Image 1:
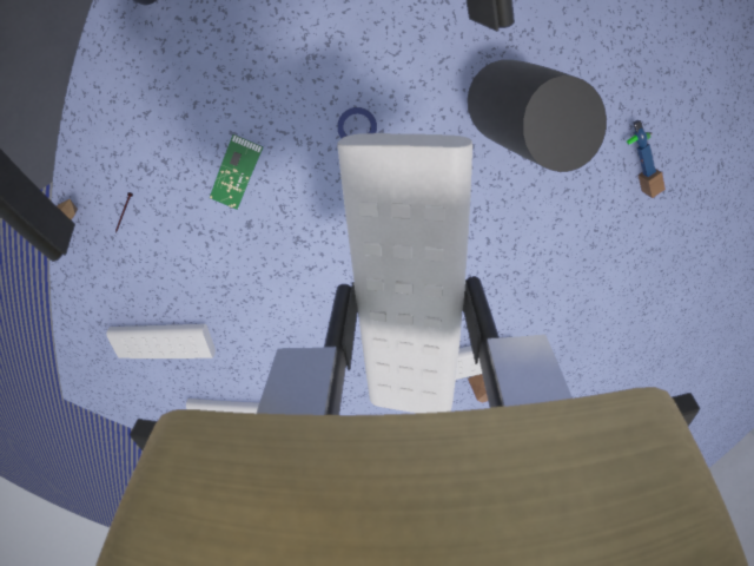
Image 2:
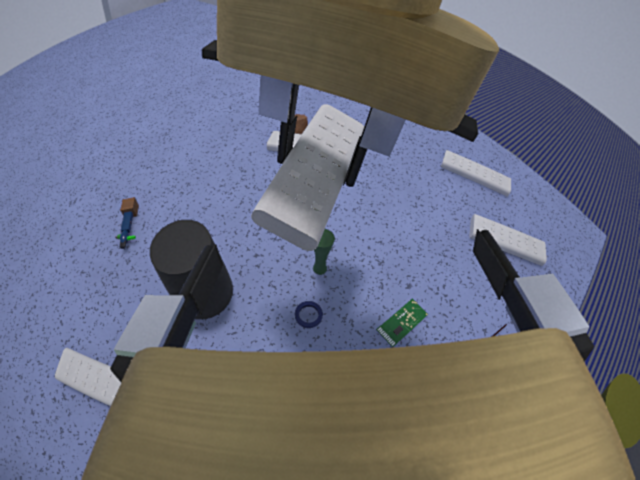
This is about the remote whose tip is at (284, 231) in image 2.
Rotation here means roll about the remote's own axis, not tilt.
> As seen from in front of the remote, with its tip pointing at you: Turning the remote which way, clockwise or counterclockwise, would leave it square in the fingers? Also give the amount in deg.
counterclockwise, 14°
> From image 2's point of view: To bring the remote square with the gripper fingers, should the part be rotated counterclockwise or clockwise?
counterclockwise
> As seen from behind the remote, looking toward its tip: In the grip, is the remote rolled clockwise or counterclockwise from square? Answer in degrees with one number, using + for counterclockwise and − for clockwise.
14
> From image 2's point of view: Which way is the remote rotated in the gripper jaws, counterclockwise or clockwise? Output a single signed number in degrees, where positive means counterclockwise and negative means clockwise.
-14
